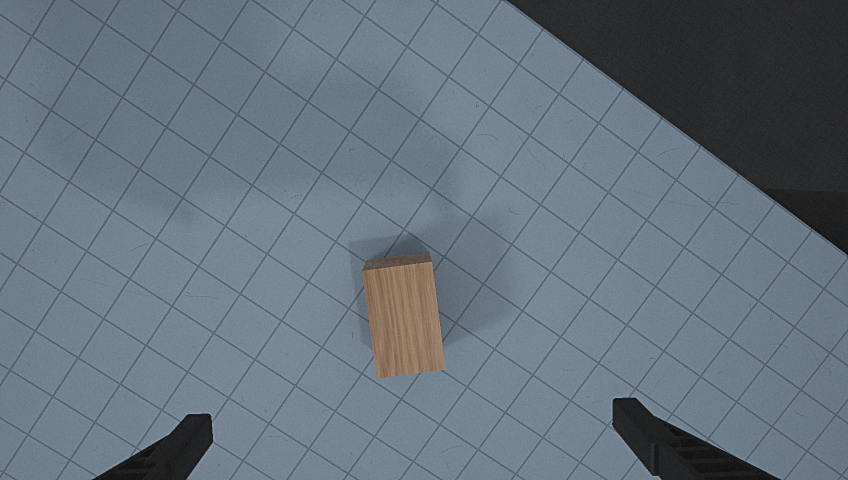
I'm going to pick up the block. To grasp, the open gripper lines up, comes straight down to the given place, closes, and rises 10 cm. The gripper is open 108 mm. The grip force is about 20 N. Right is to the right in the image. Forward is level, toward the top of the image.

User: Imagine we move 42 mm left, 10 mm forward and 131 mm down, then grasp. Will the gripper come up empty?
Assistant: Yes

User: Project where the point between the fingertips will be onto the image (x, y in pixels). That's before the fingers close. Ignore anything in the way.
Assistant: (326, 288)

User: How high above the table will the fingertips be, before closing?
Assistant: 17 mm

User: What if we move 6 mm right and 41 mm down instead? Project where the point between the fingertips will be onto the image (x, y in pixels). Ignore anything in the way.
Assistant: (429, 368)

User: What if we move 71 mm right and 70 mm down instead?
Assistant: (592, 342)
